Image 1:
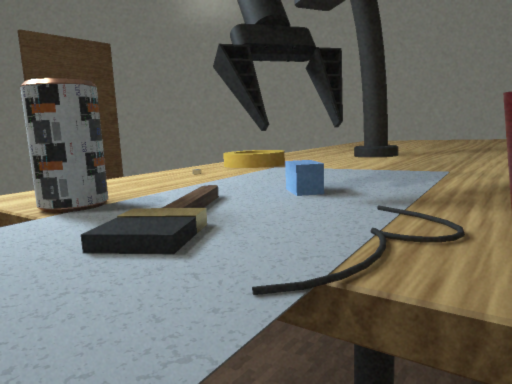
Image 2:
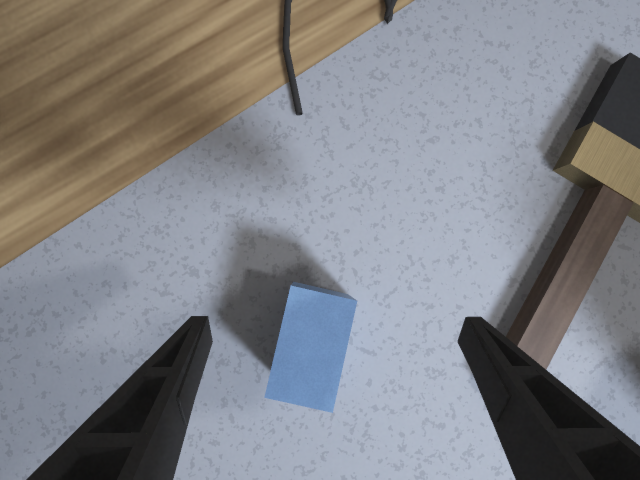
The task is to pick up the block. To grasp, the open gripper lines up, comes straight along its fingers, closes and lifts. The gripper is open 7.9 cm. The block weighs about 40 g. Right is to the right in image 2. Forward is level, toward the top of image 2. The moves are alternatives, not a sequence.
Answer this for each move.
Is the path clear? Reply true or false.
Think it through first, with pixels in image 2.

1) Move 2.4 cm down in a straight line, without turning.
Path of the gripper's tip: (337, 329) to (331, 317)
Height above the table: 7.1 cm to 4.6 cm
Nothing is in the way.
Answer: true

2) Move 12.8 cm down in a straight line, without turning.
Path of the gripper's tip: (337, 329) to (320, 293)
Height above the table: 7.1 cm to -5.7 cm
After 6.8 cm, a finger hits the table at (247, 311).
Answer: false

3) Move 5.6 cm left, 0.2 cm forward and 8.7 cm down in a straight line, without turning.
Path of the gripper's tip: (337, 329) to (223, 296)
Height above the table: 7.1 cm to -1.7 cm
After 5.2 cm, a finger hits the block at (355, 300).
Answer: false
